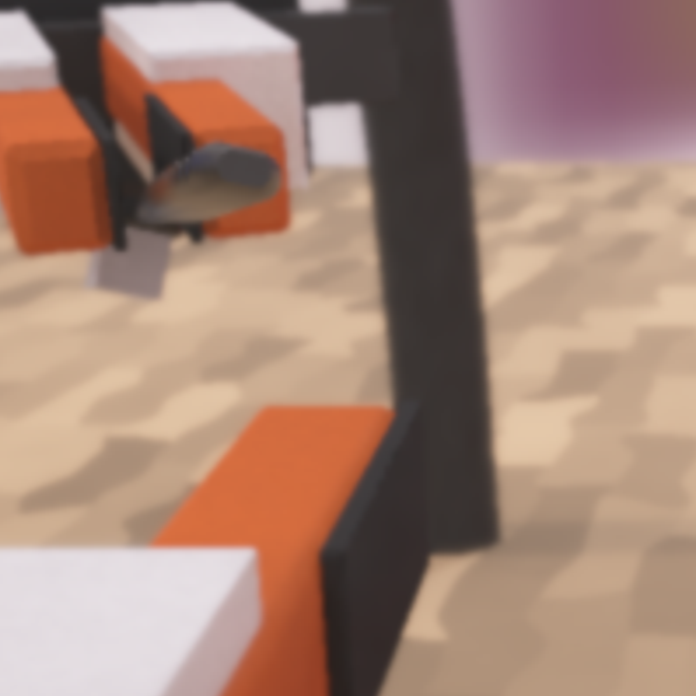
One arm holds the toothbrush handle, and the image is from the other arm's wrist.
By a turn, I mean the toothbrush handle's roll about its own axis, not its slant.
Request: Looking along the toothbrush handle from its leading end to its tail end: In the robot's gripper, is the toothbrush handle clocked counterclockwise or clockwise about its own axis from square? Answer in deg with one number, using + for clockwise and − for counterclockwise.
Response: 18
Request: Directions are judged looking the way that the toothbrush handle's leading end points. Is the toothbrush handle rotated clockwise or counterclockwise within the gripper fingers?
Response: counterclockwise
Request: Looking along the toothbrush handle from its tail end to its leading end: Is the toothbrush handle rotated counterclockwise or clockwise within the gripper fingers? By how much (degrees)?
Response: counterclockwise, 18 degrees
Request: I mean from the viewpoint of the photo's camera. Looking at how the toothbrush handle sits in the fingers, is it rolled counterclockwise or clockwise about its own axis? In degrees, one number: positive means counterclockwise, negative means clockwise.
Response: -18
